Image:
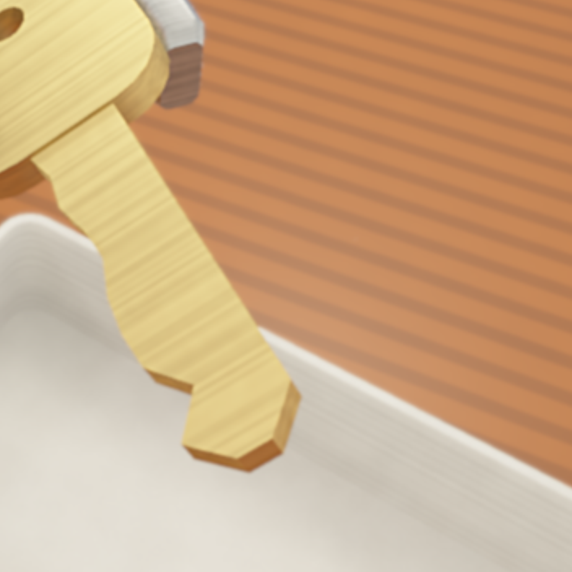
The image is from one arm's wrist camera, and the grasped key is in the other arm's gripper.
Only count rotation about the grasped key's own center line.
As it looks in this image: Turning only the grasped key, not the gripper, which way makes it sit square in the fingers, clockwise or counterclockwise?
Clockwise

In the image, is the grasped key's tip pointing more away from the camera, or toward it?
Toward
